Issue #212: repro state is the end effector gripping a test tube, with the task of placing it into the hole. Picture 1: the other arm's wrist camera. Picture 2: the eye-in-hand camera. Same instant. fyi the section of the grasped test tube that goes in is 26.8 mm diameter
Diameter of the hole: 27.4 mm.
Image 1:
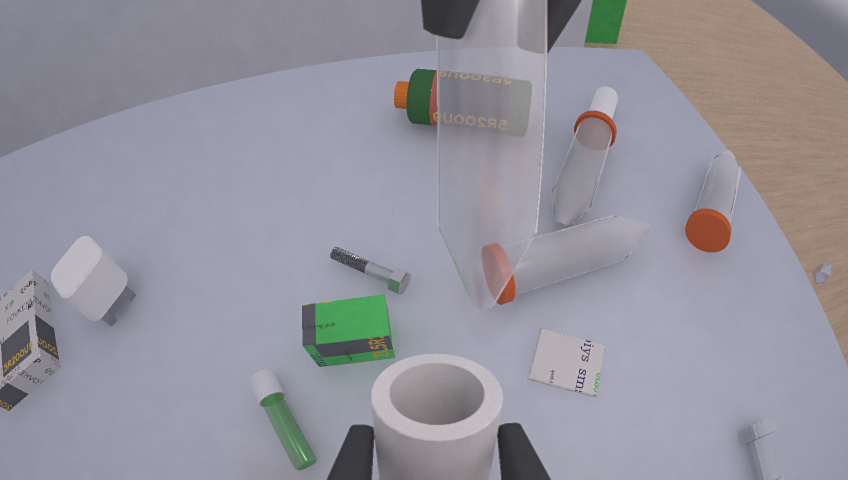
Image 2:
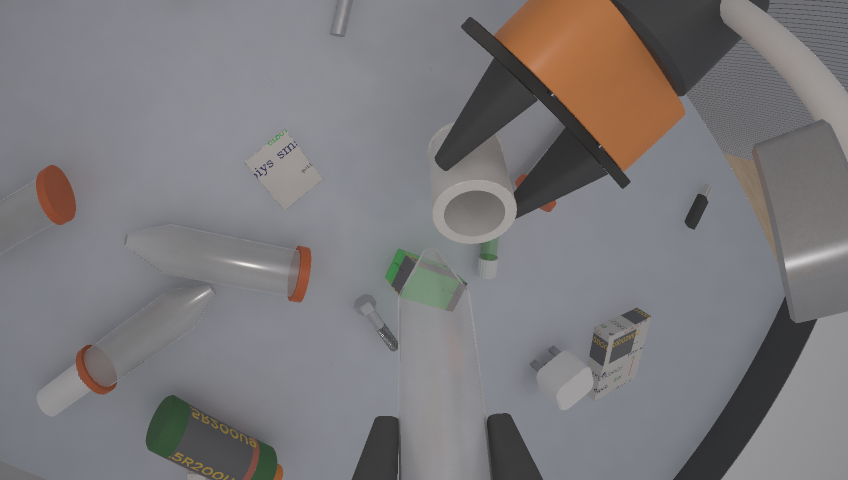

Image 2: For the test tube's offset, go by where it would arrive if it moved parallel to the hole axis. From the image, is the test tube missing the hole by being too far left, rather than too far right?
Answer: Yes

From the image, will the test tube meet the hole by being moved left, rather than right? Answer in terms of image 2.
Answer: No

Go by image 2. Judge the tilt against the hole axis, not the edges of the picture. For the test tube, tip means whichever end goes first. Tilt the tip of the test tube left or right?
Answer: Right

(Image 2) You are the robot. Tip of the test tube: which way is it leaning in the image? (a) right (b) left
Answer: b
